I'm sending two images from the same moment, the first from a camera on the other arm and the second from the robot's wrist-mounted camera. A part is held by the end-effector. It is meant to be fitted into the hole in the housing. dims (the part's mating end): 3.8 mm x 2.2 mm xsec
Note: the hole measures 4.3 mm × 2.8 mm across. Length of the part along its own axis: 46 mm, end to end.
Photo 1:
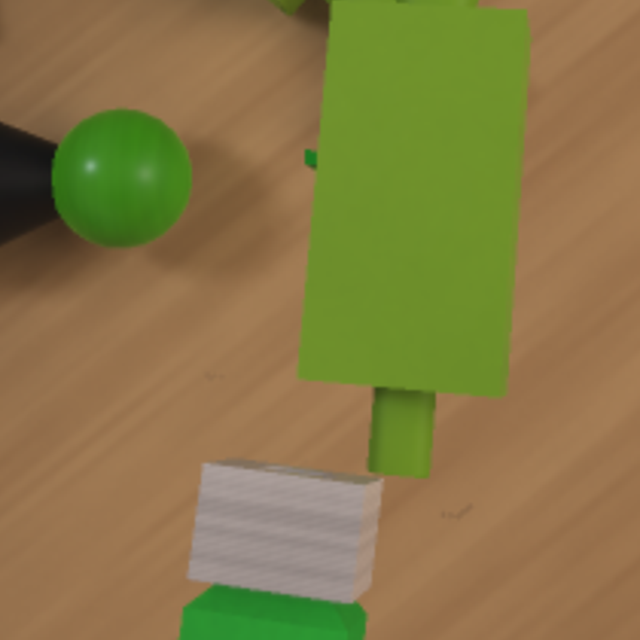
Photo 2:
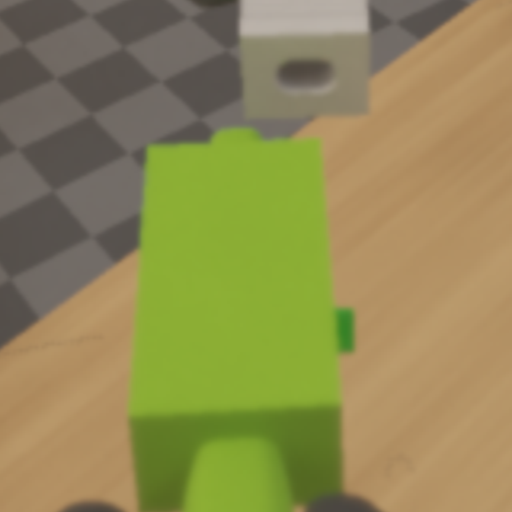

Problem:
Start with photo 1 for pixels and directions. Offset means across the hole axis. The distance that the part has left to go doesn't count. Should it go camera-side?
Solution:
Yes.
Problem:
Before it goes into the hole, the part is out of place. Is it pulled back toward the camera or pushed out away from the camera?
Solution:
Pushed out
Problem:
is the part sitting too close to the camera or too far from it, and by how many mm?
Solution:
too far from the camera, 5 mm
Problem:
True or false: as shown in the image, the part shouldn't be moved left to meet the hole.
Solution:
False
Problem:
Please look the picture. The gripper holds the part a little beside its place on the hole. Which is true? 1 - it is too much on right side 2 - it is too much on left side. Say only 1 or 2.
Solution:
1
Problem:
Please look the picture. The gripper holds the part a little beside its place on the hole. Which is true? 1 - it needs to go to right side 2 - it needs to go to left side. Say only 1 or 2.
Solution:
2
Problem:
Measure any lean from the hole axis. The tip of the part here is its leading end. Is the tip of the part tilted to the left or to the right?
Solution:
The tip is tilted to the right.
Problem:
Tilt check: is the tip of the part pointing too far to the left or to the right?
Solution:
right
